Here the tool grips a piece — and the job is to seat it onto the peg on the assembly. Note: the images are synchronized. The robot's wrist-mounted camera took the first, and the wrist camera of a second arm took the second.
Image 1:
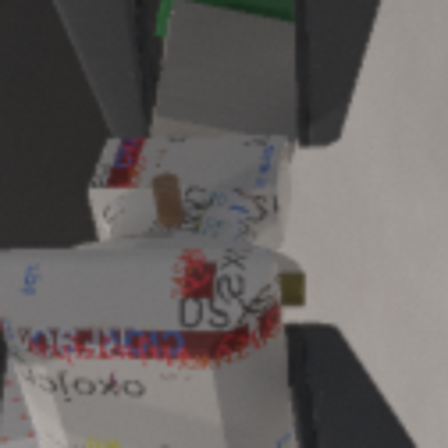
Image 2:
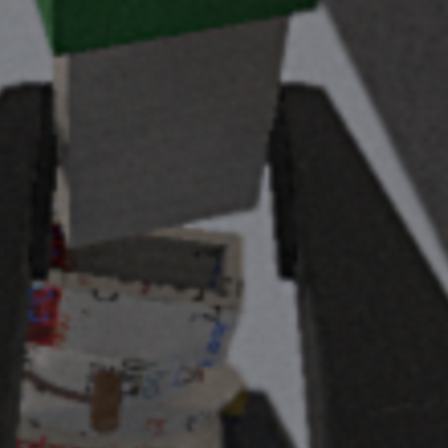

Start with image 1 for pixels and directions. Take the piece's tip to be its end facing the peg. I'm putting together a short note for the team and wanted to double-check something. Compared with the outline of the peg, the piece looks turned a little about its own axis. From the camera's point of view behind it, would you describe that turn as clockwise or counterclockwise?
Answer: Counterclockwise

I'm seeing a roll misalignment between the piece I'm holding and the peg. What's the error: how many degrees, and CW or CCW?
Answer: 20° CCW

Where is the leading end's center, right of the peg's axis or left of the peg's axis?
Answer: Left

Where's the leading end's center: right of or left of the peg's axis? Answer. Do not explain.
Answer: Left

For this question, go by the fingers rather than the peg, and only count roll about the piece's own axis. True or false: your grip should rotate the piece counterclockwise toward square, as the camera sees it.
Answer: False

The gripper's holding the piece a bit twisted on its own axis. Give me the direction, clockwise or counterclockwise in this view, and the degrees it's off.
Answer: Counterclockwise, 9°

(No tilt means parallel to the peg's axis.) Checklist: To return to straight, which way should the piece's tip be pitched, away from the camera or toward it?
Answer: The tip should be pitched 2° toward the camera.

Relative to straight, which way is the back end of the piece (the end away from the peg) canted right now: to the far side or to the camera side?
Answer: Camera side

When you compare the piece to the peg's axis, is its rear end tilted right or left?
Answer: Left

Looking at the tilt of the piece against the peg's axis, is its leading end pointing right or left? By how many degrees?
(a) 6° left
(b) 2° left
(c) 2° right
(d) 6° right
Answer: d

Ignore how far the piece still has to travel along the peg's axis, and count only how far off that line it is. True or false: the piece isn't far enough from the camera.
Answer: True

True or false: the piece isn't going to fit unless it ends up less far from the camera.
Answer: False

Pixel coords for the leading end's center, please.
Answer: (199, 167)

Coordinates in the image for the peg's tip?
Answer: (222, 146)

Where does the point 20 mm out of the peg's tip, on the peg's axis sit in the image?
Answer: (215, 220)

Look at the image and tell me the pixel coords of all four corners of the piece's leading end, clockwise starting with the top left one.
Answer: (106, 137), (286, 133), (293, 196), (119, 198)

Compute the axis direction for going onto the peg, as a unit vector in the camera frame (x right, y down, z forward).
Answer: [0.10, -0.71, 0.70]

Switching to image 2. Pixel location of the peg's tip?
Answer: (157, 206)

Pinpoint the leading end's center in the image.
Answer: (130, 256)

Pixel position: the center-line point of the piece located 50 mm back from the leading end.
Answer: (91, 441)

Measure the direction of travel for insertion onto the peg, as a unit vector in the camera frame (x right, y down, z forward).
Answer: [0.05, -0.65, -0.76]

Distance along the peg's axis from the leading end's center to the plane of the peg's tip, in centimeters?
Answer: 0.85 cm

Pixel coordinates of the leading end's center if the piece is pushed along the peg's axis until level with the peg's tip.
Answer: (132, 219)

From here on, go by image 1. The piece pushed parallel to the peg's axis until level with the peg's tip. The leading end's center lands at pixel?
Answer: (203, 136)
